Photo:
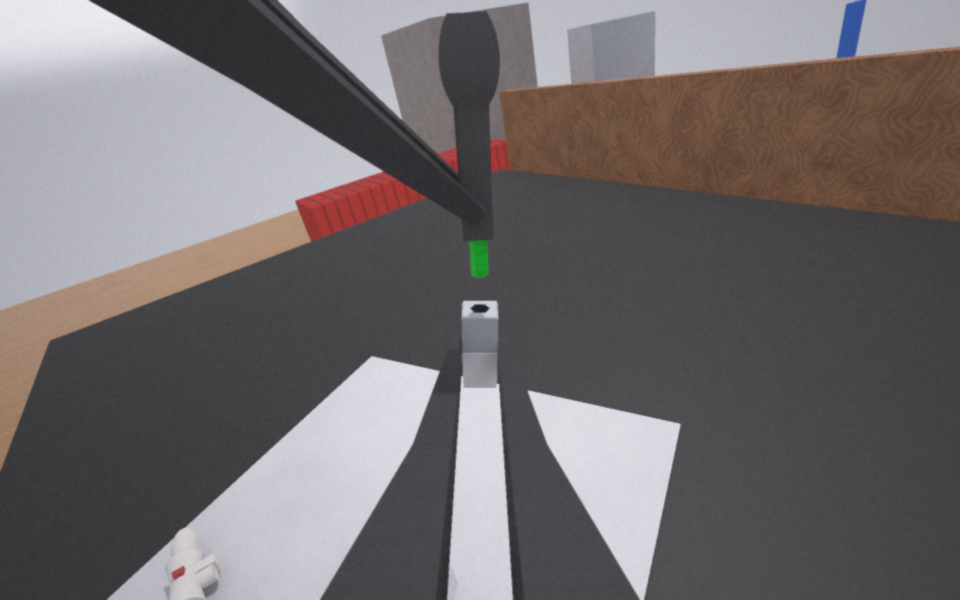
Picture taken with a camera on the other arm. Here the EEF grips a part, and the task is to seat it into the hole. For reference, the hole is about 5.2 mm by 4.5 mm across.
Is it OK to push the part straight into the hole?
No. Swing the part's back end 3° right, pivoting on its leading end. Twist it 3° clockwise, as seen from its back end. Then guide it straight in.
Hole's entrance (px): [480, 308]
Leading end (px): [479, 274]
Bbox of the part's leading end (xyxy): [471, 270, 488, 278]
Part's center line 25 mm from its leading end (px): [474, 176]
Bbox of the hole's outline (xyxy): [470, 304, 489, 312]
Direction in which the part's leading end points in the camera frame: [0.05, 0.87, 0.50]
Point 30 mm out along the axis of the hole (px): [480, 198]
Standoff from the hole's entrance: 10.1 mm
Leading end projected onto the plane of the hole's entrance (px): [479, 308]
